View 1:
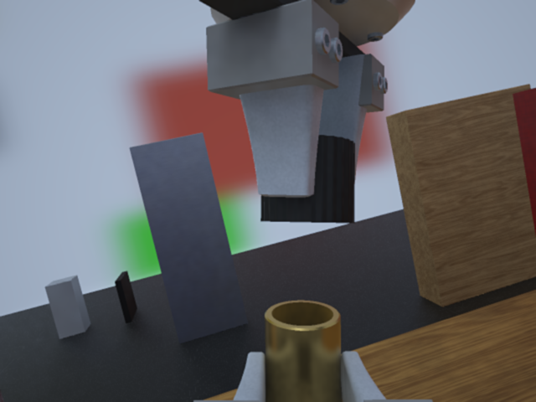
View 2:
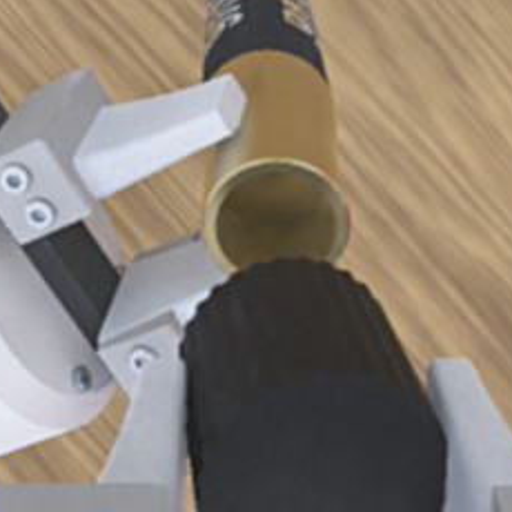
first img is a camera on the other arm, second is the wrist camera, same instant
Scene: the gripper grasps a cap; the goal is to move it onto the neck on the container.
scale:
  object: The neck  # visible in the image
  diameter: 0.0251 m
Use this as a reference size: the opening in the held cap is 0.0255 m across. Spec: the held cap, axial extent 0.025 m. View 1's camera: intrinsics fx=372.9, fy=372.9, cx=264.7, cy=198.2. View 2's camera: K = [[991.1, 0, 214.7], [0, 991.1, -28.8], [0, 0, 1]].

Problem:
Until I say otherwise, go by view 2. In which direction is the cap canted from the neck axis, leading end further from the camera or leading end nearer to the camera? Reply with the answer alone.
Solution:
Further

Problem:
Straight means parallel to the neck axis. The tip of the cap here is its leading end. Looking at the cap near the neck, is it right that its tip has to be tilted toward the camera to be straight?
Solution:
Yes

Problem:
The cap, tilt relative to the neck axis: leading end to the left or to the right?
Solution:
Left

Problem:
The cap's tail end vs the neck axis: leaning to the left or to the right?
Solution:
Right

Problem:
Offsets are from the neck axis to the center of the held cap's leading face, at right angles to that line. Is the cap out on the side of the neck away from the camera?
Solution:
Yes

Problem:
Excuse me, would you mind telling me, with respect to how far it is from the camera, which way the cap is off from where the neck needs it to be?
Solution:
Too far from the camera
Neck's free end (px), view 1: (302, 313)
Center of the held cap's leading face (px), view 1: (306, 222)
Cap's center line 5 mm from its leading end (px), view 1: (307, 206)
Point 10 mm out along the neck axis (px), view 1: (301, 283)
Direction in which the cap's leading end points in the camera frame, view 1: [-0.02, 1.00, -0.06]
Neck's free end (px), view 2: (276, 227)
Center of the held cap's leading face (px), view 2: (285, 354)
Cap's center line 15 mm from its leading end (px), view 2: (307, 427)
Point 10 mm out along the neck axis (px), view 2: (278, 260)
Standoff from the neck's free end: 0.0307 m
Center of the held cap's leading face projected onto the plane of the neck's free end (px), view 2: (275, 238)
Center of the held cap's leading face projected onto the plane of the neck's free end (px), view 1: (307, 314)

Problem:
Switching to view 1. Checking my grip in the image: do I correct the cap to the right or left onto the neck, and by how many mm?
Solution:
Left, 1.8 mm

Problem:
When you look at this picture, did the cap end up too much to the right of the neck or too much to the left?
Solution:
right
